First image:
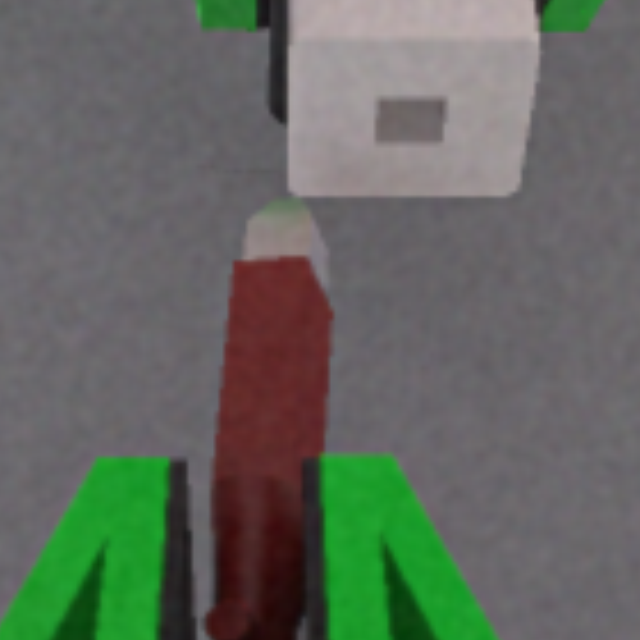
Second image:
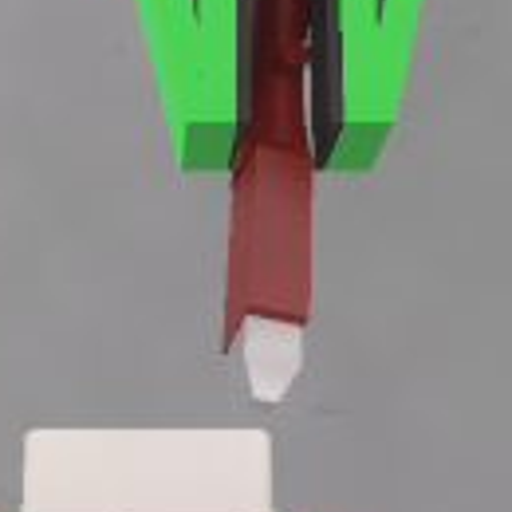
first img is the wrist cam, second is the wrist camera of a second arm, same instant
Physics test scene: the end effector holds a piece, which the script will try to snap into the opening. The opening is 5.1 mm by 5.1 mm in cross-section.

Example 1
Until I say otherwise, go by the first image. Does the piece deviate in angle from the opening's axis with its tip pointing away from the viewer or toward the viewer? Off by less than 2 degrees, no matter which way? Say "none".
toward

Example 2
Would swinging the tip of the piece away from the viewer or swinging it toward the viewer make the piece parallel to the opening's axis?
away

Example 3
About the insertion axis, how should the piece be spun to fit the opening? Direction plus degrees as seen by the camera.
CW 16°

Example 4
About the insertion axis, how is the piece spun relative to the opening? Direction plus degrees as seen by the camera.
CCW 16°

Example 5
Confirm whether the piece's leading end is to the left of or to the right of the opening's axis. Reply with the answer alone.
left

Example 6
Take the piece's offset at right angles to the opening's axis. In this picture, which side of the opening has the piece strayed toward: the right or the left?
It has strayed toward the left.
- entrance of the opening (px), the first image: (410, 121)
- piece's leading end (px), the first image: (290, 205)
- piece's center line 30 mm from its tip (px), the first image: (259, 589)
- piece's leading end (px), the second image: (262, 406)
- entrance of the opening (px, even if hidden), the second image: (149, 484)
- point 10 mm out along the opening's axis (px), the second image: (150, 373)
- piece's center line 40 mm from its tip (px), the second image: (276, 54)
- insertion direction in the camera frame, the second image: [0.01, 0.70, -0.72]
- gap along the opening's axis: 7.4 mm
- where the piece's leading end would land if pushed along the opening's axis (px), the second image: (264, 488)
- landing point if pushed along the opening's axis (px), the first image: (289, 128)
